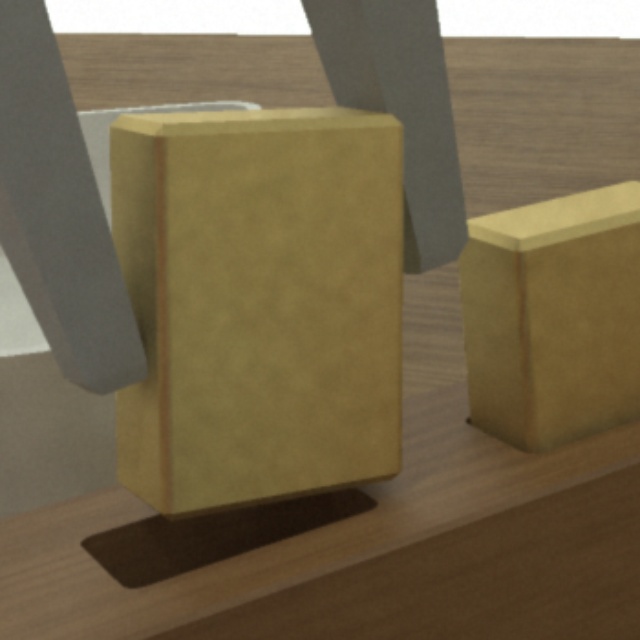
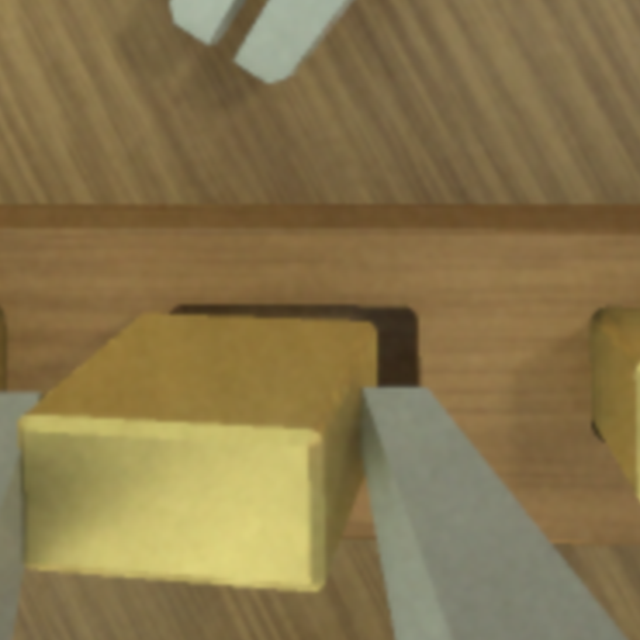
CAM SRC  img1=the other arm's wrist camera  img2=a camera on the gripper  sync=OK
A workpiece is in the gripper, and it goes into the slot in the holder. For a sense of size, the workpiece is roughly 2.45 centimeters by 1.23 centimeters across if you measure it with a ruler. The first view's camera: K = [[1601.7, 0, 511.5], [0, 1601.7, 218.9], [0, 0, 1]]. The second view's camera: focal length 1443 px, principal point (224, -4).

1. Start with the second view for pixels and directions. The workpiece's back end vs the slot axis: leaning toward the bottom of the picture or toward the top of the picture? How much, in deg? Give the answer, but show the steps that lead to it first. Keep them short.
Leading end at (256, 376)
30 mm back along its center line: (181, 481)
If it were straight, that would be at (229, 465)
The difference has a component of 19.0 px toward the bottom of the picture
At about 12.64 px/mm, that's 19.0 / 12.64 = 1.5 mm
Its back end leans asin(1.5 / 30) = 3° that way, so its leading end points toward the top of the picture
=> down, 3 deg
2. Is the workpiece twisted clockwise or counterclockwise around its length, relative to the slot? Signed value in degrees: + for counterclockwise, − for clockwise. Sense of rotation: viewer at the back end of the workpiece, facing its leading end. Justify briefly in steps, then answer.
Across its leading end, its midline runs from (148, 371) to (368, 381)
Matched to the slot, that would run from (148, 371) to (368, 381)
So it's rolled about 0°
=> 0
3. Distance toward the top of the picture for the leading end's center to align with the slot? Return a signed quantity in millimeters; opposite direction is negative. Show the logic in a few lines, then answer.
Leading end at (256, 376), slot at (293, 371)
Gap along the axis ≈ 2.8 mm
Pushed straight in, it lands at (258, 369)
Its miss has a component of 0.9 px toward the top of the picture
Scale that way ≈ 9.86 px/mm
Offset = 0.9 / 9.86 = 0.1 mm
=> -0.1
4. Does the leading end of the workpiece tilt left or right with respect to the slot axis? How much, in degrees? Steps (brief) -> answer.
Leading end at (256, 376)
30 mm back along its center line: (181, 481)
If it were straight, that would be at (229, 465)
The difference has a component of 48.6 px left
At about 12.47 px/mm, that's 48.6 / 12.47 = 3.9 mm
Its back end leans asin(3.9 / 30) = 7° that way, so its leading end points right
=> right, 7 deg
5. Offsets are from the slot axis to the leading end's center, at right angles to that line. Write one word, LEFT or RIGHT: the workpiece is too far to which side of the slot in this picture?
LEFT
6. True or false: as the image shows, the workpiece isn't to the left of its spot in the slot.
False
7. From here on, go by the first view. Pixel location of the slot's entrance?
(231, 522)
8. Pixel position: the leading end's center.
(262, 485)
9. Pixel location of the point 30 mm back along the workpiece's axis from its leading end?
(258, 170)
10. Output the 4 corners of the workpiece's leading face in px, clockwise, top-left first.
(128, 490), (341, 453), (392, 480), (170, 521)
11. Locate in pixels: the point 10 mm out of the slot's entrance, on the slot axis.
(219, 424)
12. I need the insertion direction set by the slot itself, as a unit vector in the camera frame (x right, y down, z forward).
[0.07, 0.96, 0.25]
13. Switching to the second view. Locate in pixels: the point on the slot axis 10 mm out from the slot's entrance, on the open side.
(287, 395)
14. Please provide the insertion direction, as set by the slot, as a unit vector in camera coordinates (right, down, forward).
[0.10, 0.03, 1.00]
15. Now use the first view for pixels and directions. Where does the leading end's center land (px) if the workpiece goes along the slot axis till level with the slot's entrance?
(265, 512)
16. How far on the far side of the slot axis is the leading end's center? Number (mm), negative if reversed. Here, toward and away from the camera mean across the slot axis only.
+1.2
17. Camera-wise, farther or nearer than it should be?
Farther
